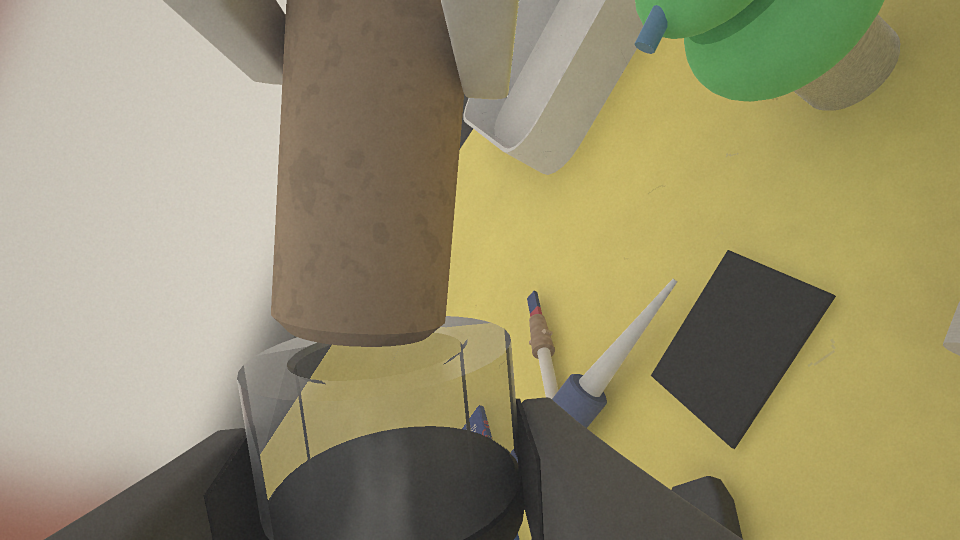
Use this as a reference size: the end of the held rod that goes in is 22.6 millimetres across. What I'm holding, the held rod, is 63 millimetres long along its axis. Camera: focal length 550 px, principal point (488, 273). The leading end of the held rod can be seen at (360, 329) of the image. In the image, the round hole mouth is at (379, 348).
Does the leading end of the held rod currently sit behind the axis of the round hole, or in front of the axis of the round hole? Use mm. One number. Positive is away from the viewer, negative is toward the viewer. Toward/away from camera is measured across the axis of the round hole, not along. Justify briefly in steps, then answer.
Tip at (360, 329), round hole at (379, 348)
Gap along the axis ≈ 3.5 mm
Pushed straight in, it lands at (363, 354)
Its miss has a component of 3.3 px toward the viewer
Scale that way ≈ 2.02 px/mm
Offset = 3.3 / 2.02 = 1.6 mm
Answer: -1.6

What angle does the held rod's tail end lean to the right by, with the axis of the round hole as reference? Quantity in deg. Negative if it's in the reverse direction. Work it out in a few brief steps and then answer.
Tip at (360, 329)
30 mm back along its center line: (375, 101)
If it were straight, that would be at (331, 98)
The difference has a component of 43.9 px to the right
At about 8.05 px/mm, that's 43.9 / 8.05 = 5.5 mm
Its tail end leans asin(5.5 / 30) = 11° that way, so its tip points to the left
Answer: 11

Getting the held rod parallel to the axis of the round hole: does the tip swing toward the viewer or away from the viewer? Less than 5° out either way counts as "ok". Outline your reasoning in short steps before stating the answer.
If it were straight, the held rod would be seen about 76° from end-on
It's seen about 78° from end-on
Its tail end leans 78 - 76 = 2° away from the viewer, so its tip points toward the viewer
Answer: ok

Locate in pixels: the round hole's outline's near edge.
(384, 374)

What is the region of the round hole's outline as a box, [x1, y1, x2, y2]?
[293, 326, 461, 378]

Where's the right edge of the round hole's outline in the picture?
(460, 336)

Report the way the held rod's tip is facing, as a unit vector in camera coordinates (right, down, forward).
[-0.09, 0.99, 0.10]

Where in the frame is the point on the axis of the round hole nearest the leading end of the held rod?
(377, 324)
